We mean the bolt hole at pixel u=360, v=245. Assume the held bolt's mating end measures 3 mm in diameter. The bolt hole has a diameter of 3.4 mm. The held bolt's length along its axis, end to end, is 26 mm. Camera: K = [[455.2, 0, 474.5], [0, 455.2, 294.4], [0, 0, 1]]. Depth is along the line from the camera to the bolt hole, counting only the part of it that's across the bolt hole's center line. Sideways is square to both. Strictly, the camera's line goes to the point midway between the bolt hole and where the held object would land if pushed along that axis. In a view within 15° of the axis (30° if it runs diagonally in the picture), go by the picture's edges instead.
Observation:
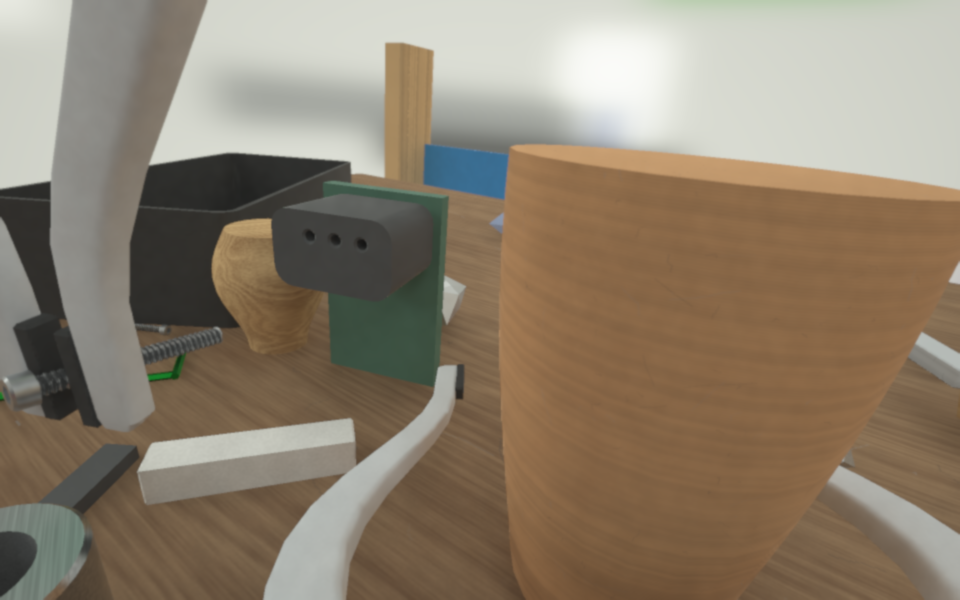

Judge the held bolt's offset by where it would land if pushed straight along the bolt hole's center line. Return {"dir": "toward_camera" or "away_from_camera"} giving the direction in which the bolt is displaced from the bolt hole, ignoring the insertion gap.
{"dir": "toward_camera"}
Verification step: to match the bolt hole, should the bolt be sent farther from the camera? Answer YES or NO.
YES
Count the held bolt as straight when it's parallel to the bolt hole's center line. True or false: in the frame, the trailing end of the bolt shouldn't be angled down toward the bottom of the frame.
False
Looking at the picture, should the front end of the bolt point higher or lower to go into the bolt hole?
higher
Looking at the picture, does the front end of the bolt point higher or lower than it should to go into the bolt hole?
lower
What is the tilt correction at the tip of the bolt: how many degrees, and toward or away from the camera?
12° away from the camera
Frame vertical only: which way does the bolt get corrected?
Toward the top
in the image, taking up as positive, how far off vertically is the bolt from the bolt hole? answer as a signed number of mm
-4.1 mm
